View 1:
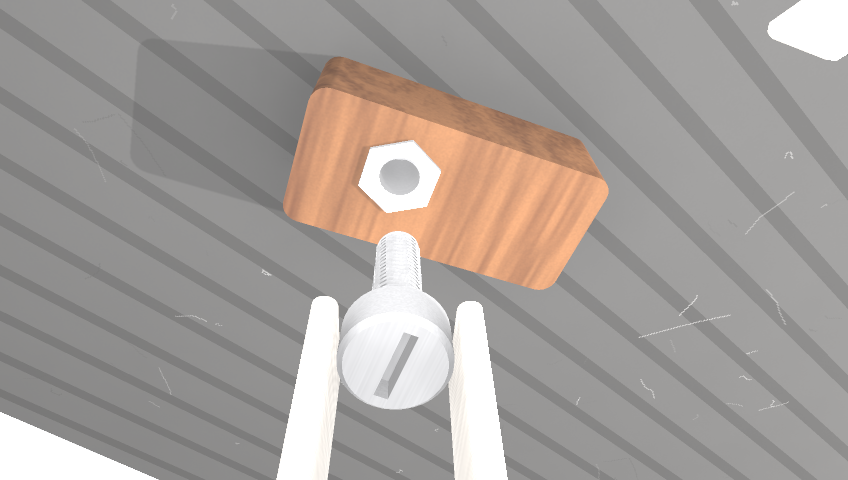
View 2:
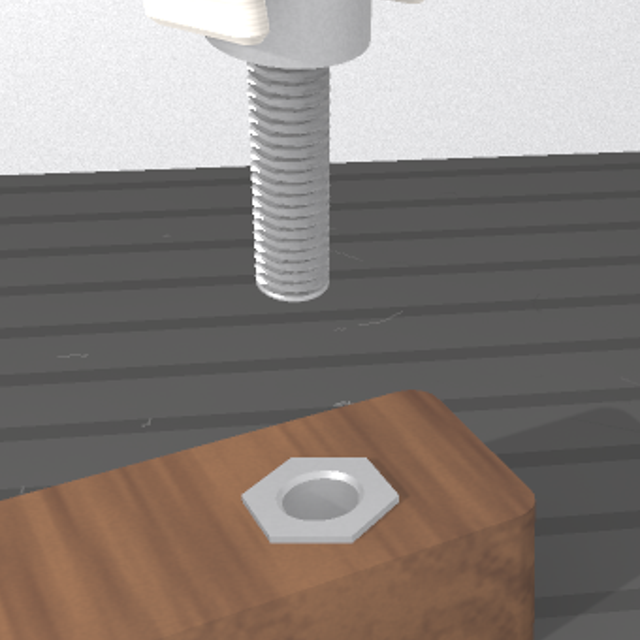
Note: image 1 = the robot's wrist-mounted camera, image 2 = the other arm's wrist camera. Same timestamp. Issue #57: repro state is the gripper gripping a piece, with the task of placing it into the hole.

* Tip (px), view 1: [398, 249]
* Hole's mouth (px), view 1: [399, 178]
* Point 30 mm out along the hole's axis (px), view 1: [395, 237]
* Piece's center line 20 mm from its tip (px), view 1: [397, 293]
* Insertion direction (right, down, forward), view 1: [-0.01, -0.56, 0.83]
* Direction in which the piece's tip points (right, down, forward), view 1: [-0.03, -0.41, 0.91]
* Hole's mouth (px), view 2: [320, 495]
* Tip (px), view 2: [292, 282]
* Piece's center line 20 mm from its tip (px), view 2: [290, 146]
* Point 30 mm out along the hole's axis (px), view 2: [299, 317]
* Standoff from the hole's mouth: 36 mm
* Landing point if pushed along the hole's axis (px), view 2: [318, 498]
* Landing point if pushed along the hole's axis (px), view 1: [402, 177]
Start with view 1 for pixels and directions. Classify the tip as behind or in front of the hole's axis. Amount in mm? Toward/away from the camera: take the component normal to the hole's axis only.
0 mm
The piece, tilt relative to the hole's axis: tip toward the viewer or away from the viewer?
Away
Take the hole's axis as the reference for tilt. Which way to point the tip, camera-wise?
Toward the camera.
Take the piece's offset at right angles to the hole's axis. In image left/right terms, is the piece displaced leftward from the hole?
No
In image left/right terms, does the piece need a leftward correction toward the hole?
Yes
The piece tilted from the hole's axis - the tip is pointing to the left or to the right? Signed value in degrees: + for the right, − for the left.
-1
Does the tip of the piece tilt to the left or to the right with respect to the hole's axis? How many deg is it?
1 deg left
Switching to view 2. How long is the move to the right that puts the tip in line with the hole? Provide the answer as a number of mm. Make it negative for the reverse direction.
0
